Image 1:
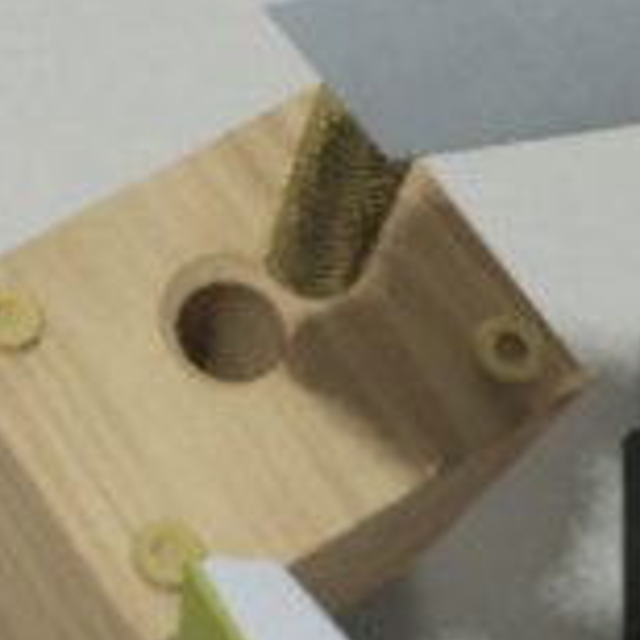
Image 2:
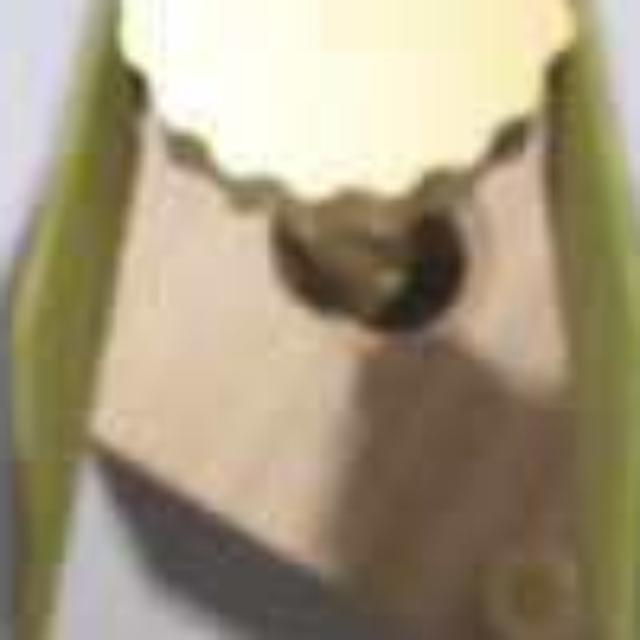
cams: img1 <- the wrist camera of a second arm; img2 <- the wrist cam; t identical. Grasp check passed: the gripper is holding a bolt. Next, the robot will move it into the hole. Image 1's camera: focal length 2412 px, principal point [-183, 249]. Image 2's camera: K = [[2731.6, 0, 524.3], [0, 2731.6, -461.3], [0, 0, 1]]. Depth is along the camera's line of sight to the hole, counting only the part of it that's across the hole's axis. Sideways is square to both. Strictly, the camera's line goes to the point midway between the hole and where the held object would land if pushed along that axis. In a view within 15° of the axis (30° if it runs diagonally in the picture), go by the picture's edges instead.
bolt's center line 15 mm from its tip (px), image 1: [357, 146]
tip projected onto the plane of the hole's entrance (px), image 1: [249, 358]
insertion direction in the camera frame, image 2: [0.00, 0.38, 0.93]
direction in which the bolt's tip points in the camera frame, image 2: [-0.07, 0.45, 0.89]
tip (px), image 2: [339, 252]
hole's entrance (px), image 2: [396, 258]
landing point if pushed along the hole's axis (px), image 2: [359, 293]
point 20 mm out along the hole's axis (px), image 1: [299, 216]
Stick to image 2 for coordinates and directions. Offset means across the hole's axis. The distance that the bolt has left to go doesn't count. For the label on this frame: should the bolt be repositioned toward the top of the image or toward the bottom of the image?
Top
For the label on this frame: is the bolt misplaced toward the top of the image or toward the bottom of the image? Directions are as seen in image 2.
Bottom
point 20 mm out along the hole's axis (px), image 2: [379, 212]
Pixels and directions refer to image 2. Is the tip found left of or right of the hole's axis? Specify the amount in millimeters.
left, 2.3 mm
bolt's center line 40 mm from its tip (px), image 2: [345, 56]
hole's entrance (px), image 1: [236, 323]
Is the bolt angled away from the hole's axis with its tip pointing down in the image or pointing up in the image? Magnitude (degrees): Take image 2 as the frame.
down, 4.9°
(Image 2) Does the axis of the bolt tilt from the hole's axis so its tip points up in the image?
no
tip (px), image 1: [311, 257]
